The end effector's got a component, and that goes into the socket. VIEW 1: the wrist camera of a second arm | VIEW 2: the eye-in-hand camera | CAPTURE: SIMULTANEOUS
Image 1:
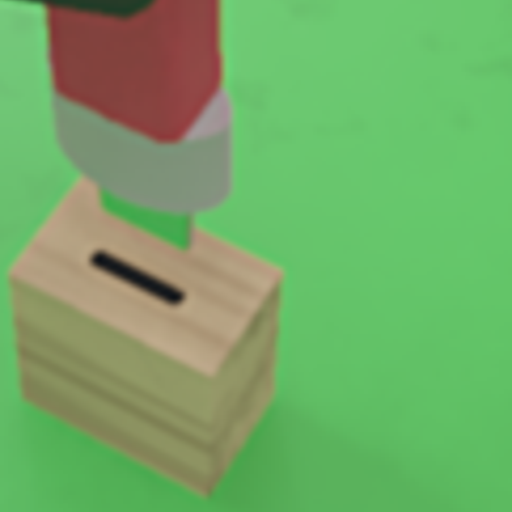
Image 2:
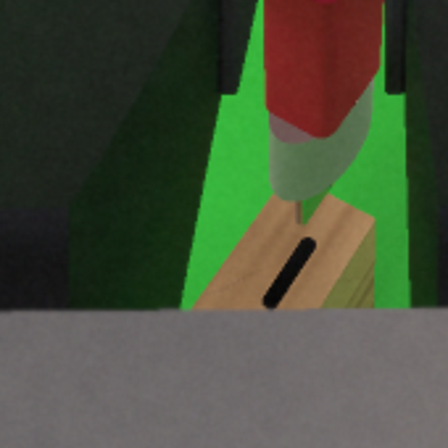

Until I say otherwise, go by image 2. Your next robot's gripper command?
Move the component 4.5 mm left and 0.9 mm to the near side. Then slide it straight in.
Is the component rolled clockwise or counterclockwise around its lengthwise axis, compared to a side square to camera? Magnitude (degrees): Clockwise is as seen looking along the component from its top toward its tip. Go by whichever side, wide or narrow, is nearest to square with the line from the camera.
clockwise, 31.6 degrees
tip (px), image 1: x=147, y=225
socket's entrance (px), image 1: x=137, y=278
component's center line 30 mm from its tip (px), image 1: x=135, y=44
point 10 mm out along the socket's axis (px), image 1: x=136, y=226
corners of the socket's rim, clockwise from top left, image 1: x=97, y=246, x=189, y=293, x=177, y=310, x=84, y=263
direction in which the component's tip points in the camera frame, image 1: [0.00, 0.62, 0.79]
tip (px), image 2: x=320, y=193
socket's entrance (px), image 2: x=289, y=272
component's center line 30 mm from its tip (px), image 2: x=324, y=55
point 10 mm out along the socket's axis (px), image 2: x=288, y=231
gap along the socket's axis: 16.7 mm
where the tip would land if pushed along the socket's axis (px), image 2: x=321, y=263
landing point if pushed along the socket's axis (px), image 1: x=148, y=313
